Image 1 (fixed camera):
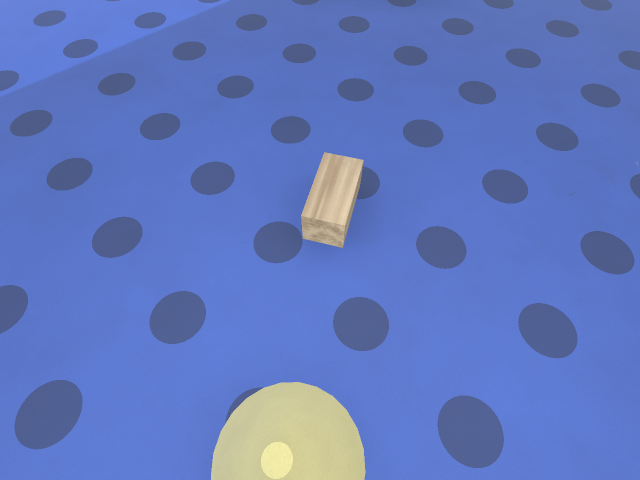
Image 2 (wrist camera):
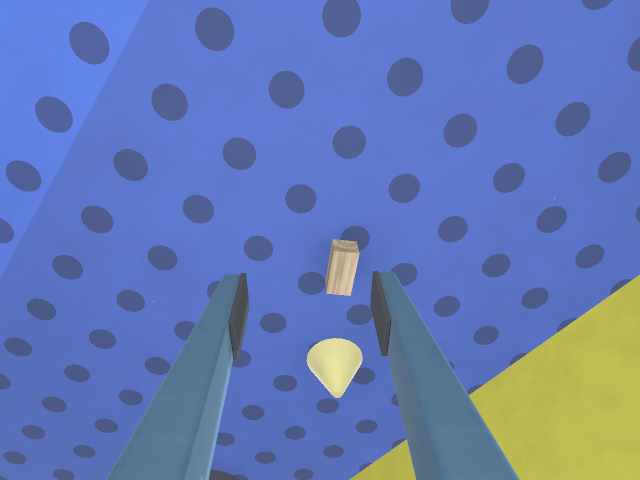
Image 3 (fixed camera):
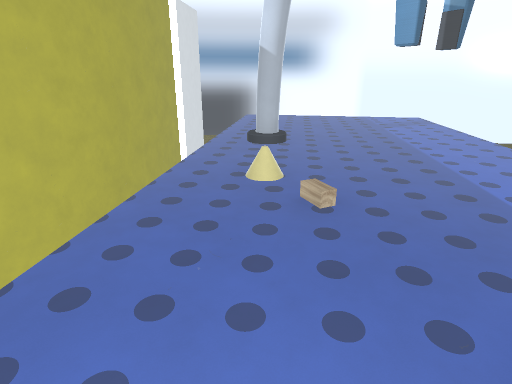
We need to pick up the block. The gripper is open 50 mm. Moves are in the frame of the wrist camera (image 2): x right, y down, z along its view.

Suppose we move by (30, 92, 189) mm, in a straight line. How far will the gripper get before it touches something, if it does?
All the way

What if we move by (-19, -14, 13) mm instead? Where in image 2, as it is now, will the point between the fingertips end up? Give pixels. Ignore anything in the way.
(267, 252)

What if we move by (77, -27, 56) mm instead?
(453, 227)

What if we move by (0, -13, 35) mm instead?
(312, 254)

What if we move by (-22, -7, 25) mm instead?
(265, 267)
